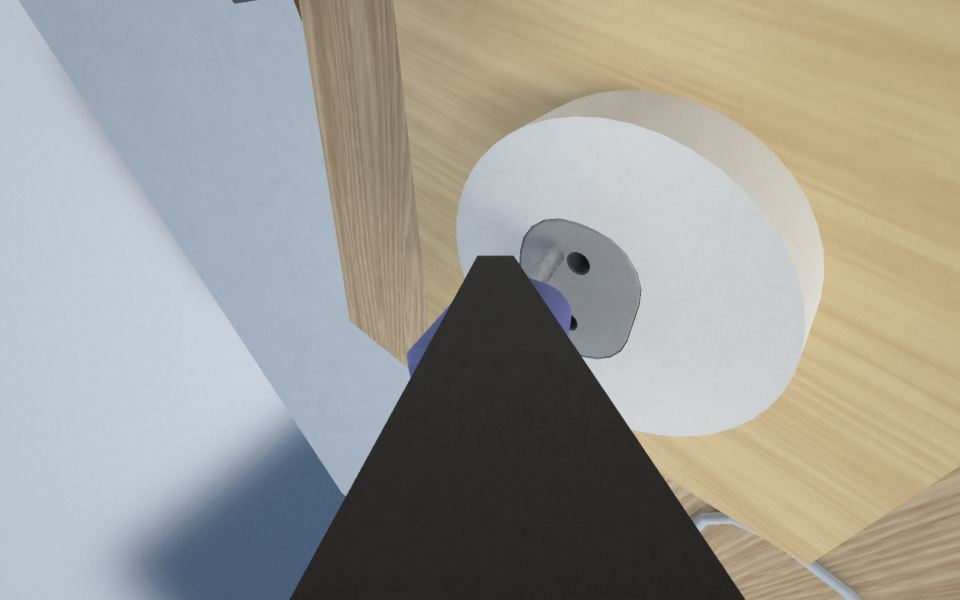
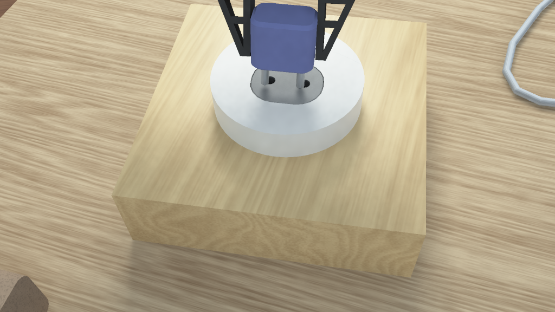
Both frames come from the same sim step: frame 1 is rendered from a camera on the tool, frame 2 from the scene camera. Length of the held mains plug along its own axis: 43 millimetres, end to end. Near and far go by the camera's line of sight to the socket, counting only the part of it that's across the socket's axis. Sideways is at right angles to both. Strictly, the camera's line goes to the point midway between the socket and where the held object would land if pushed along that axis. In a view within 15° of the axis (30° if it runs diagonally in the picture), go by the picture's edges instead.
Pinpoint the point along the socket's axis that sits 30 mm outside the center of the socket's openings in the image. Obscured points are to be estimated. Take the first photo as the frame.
[498, 371]

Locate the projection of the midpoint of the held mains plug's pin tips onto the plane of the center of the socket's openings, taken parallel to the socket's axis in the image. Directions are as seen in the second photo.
[282, 87]

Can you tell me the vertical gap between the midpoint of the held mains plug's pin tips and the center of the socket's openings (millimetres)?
1.8

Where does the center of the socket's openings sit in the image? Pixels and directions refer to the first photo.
[572, 294]

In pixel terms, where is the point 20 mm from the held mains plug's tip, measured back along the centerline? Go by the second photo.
[283, 53]

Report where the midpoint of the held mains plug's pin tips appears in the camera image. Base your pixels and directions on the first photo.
[553, 284]

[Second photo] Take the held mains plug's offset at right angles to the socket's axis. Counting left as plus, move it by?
-2.7 mm

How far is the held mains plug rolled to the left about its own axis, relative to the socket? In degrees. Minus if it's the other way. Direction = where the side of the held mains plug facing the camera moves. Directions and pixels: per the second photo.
-2

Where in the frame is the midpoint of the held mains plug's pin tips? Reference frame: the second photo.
[282, 85]

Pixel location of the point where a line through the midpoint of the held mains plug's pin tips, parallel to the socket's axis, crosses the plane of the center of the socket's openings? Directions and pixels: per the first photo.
[557, 280]

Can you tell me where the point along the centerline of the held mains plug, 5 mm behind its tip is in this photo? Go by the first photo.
[544, 297]

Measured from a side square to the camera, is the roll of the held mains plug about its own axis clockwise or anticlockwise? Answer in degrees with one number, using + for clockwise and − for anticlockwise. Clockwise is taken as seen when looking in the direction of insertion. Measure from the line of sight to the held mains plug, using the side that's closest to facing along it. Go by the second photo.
6

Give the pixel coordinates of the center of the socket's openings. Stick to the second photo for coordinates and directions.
[287, 81]

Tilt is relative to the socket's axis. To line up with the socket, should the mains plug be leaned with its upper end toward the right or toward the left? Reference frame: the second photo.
Its upper end should be leaned toward the left.

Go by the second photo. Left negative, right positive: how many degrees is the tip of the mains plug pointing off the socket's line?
-3°

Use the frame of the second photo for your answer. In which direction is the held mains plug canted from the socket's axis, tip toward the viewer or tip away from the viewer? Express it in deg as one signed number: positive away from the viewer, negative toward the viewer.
-7

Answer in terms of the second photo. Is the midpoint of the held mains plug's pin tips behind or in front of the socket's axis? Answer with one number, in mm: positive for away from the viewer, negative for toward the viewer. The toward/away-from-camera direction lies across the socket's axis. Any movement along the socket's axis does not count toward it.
-4.1

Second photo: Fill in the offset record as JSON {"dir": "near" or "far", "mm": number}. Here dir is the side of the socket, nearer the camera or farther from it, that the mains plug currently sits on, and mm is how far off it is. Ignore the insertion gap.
{"dir": "near", "mm": 4.1}
